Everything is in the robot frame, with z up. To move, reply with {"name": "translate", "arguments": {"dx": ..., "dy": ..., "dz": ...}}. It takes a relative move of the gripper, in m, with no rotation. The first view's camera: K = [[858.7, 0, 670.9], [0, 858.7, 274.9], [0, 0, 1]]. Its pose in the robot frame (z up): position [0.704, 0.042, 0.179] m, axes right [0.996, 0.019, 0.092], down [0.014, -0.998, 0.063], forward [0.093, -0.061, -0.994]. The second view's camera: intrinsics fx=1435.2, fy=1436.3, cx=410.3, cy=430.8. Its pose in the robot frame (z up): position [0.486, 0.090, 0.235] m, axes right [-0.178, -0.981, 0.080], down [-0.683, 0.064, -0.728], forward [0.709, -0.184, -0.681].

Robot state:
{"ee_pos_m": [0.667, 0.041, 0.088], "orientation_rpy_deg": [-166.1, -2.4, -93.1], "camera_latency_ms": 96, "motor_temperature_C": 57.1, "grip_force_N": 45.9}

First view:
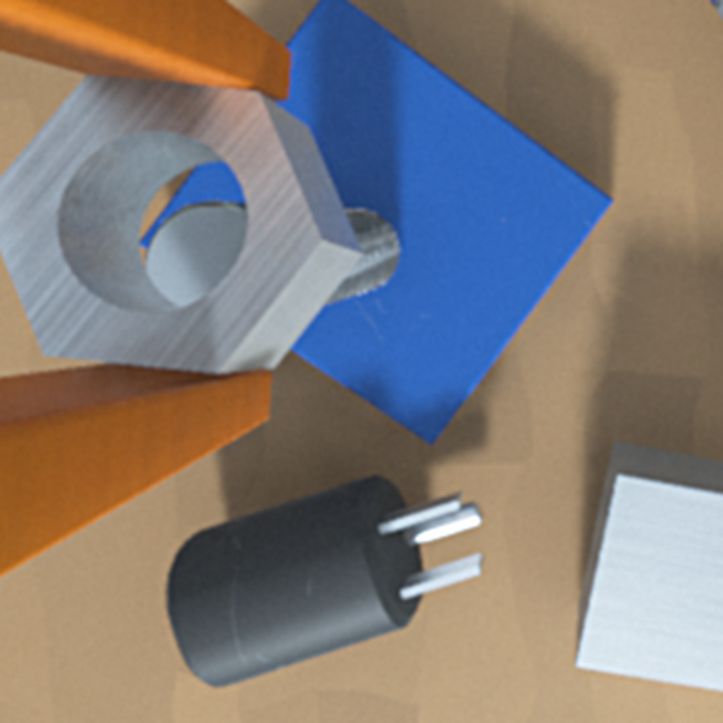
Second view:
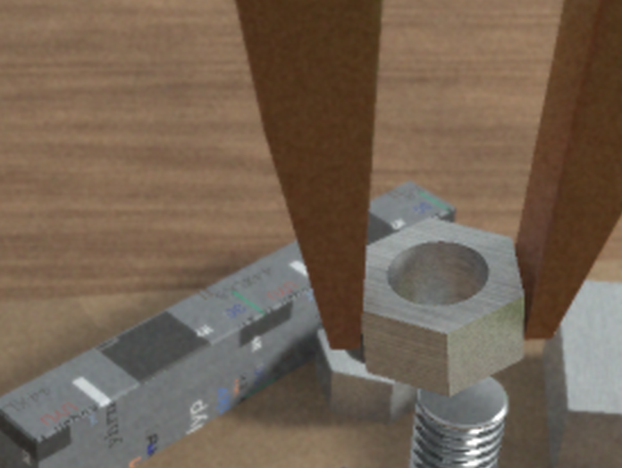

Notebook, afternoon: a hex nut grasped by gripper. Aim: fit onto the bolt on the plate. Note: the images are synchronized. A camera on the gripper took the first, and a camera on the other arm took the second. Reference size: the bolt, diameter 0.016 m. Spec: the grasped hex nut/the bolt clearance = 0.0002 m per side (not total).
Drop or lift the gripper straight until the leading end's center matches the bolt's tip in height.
{"name": "translate", "arguments": {"dx": 0.000, "dy": 0.000, "dz": -0.009}}
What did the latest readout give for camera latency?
96 ms
